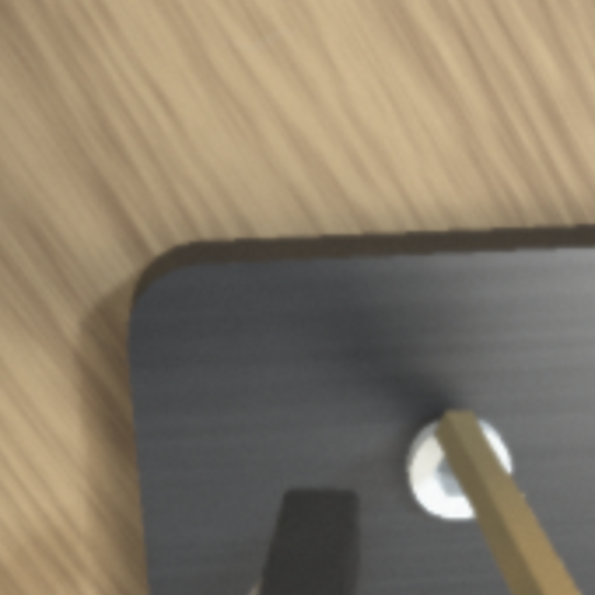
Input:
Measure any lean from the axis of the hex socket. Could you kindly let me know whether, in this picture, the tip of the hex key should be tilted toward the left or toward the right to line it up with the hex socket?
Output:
The tip should be tilted toward the right.
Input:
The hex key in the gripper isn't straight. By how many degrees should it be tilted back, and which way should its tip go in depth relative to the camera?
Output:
1.9°, tip toward the camera
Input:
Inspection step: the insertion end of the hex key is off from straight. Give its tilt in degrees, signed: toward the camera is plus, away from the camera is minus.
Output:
-1.9°
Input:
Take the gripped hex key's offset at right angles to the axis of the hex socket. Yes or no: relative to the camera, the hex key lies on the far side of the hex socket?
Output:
No
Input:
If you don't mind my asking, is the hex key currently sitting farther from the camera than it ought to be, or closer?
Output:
closer
